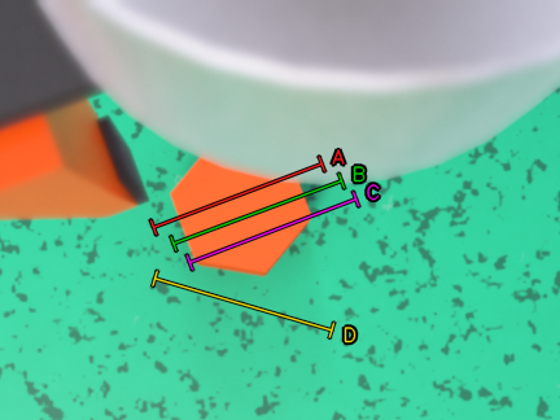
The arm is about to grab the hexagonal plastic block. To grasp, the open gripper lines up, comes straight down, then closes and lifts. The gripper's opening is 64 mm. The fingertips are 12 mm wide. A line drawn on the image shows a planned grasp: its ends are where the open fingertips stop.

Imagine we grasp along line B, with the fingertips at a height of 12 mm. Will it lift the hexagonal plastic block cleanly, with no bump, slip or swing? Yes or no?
Yes
